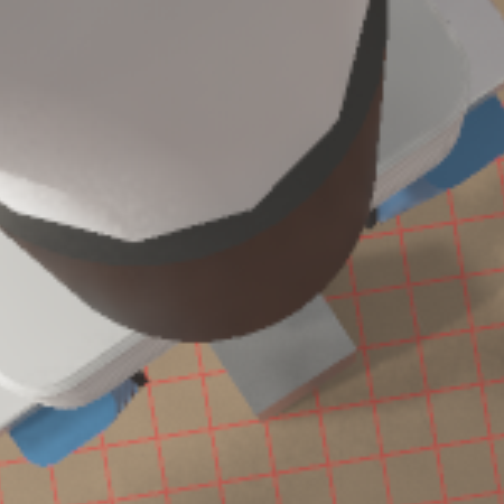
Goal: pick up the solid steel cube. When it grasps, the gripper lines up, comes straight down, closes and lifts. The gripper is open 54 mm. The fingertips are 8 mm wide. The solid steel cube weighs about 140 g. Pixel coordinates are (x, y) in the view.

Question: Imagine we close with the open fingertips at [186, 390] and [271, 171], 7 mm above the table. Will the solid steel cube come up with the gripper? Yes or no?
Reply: No
